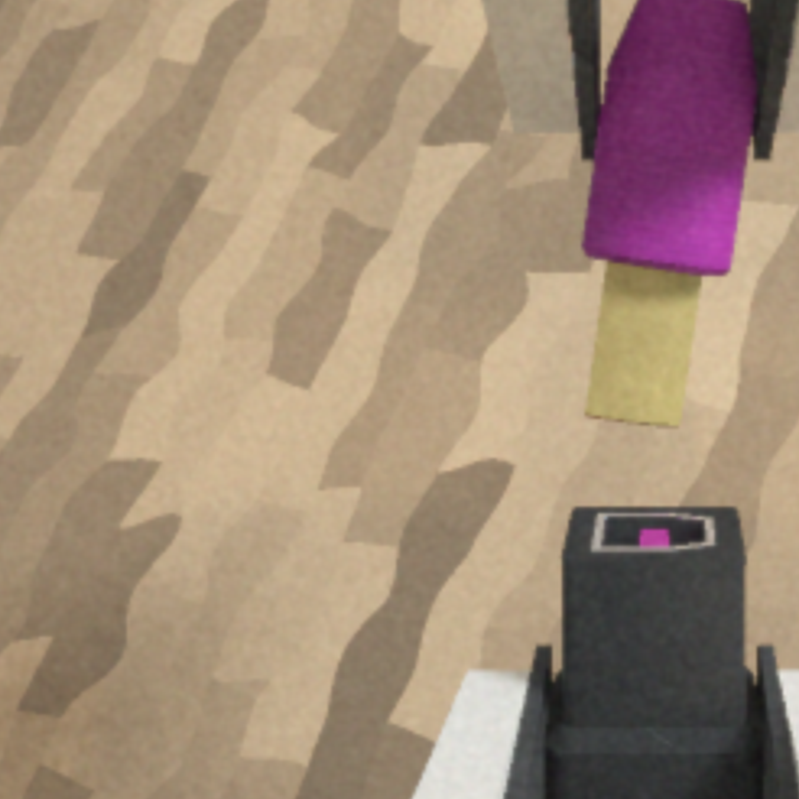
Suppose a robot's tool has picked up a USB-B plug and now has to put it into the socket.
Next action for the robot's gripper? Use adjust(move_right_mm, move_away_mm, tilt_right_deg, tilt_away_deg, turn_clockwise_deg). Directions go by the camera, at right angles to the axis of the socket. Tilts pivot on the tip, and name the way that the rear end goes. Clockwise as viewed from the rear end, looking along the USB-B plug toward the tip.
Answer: adjust(1.6, -1.3, -8, -4, -1)
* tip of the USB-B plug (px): (633, 416)
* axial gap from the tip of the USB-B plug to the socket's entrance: 8.9 mm
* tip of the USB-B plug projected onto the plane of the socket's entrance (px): (633, 526)
